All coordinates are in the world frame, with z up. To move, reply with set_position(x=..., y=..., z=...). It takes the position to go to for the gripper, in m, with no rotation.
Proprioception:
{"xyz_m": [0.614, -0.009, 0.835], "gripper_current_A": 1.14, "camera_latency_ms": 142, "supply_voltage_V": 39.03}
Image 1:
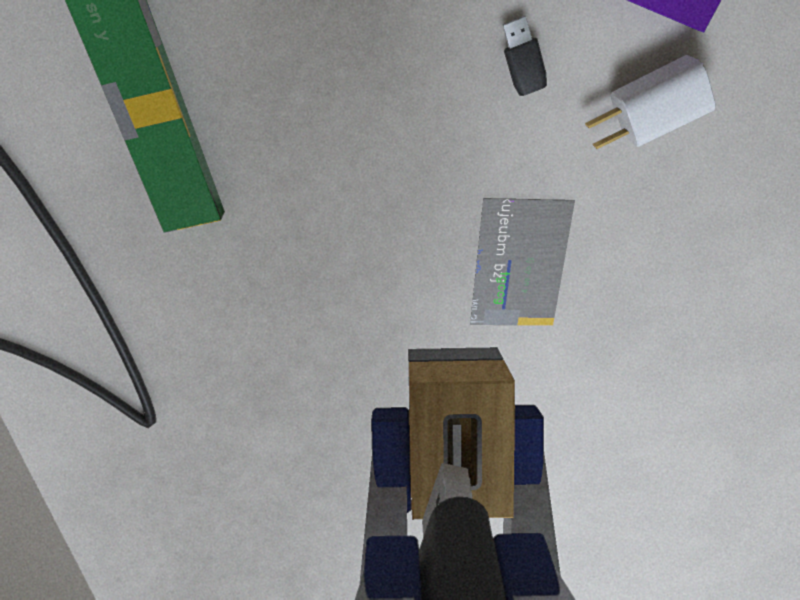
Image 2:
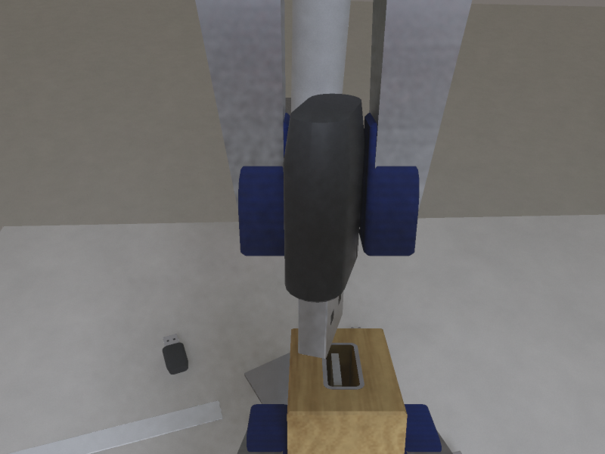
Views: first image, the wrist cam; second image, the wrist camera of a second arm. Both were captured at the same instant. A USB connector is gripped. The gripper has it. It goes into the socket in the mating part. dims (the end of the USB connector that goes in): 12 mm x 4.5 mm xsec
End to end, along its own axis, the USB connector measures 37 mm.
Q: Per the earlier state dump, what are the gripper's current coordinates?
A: [0.614, -0.009, 0.835]
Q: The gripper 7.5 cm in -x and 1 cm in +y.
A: set_position(x=0.539, y=0.001, z=0.835)
